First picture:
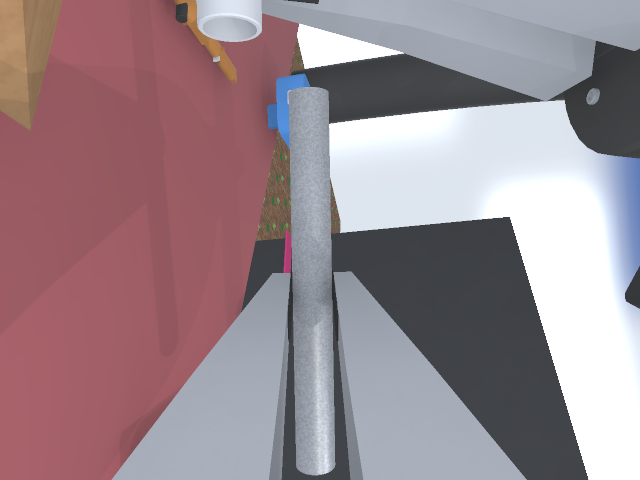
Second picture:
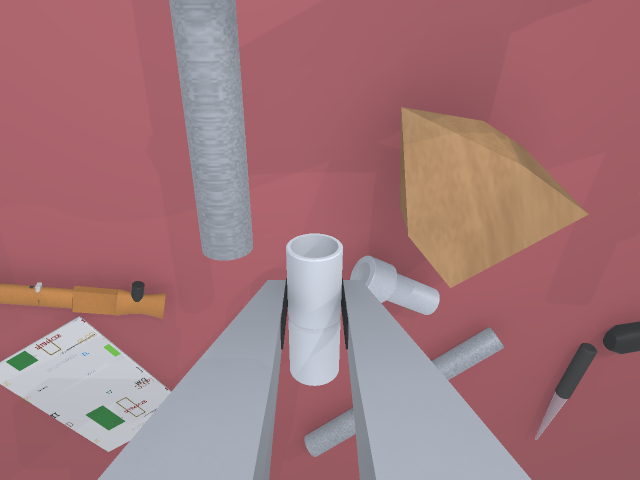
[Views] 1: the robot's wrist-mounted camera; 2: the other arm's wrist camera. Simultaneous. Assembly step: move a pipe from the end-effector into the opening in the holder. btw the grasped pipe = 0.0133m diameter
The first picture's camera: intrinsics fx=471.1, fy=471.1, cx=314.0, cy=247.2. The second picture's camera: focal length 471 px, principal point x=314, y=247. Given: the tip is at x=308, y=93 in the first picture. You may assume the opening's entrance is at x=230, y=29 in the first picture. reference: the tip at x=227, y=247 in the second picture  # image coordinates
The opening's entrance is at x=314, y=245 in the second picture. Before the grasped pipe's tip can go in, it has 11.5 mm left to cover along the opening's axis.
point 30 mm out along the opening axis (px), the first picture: x=232, y=136
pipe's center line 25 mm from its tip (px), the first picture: x=310, y=168
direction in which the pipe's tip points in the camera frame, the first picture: [-0.02, -1.00, -0.03]
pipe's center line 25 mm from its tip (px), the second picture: x=218, y=156
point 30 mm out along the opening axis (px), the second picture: x=314, y=153
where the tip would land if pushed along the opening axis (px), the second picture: x=231, y=284
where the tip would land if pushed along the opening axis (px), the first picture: x=307, y=58
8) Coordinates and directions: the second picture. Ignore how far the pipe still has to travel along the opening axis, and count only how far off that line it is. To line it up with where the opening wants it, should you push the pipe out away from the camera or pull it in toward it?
Push out
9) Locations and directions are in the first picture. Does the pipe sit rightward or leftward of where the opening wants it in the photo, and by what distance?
Rightward, 23.5 mm
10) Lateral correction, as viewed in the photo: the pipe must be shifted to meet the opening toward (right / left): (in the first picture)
Left
